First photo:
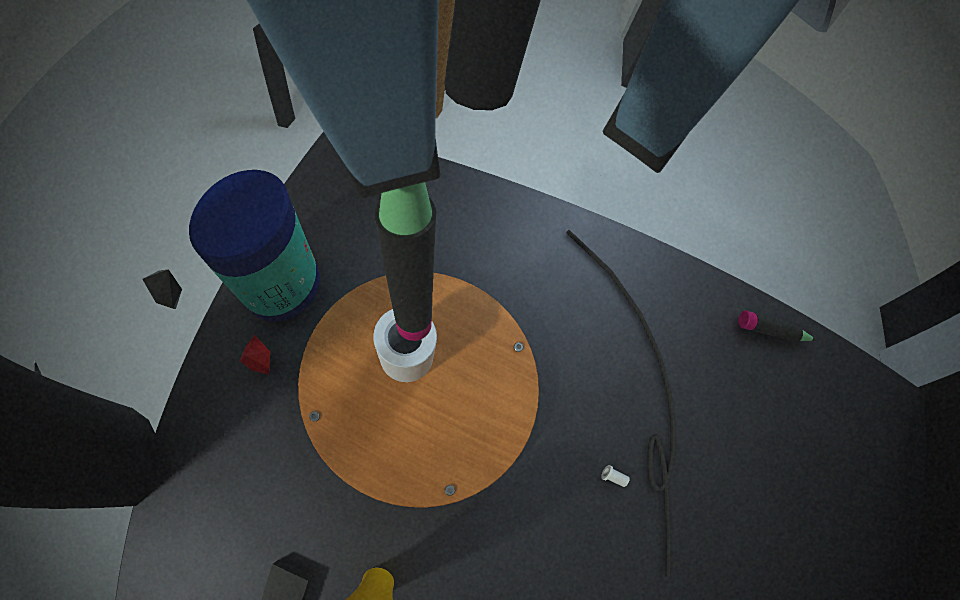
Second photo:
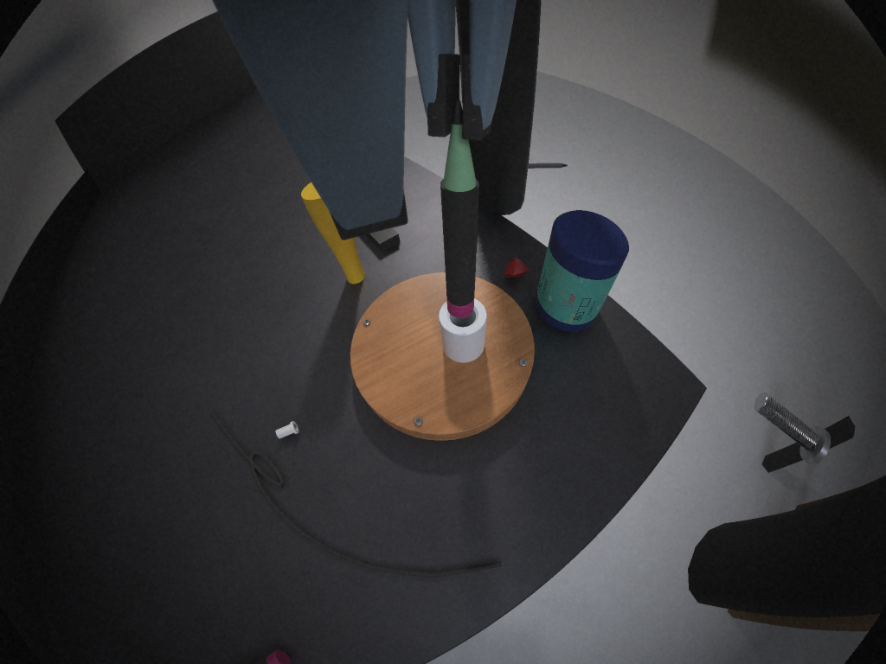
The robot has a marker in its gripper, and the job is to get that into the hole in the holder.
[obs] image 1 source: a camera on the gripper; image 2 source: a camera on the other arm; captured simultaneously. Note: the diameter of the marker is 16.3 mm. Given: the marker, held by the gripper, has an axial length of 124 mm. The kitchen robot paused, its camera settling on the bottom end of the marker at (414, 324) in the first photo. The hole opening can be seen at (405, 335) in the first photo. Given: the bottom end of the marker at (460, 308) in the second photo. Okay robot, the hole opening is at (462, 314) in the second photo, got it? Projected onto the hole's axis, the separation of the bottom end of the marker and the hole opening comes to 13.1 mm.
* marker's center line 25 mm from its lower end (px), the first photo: (412, 303)
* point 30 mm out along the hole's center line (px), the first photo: (403, 314)
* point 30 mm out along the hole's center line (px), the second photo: (461, 284)
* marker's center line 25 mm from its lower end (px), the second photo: (460, 280)
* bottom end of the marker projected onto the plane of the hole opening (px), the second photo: (461, 320)
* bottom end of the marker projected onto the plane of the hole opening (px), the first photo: (414, 333)
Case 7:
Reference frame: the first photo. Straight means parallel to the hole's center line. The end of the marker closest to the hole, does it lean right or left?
It leans right.
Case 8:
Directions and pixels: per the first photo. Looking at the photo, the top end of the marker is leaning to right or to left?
left
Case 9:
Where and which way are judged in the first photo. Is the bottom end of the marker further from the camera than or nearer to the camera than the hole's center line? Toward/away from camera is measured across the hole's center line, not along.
further
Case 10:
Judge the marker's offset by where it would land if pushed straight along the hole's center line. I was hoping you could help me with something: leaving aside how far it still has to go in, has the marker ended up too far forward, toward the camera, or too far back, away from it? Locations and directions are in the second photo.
forward
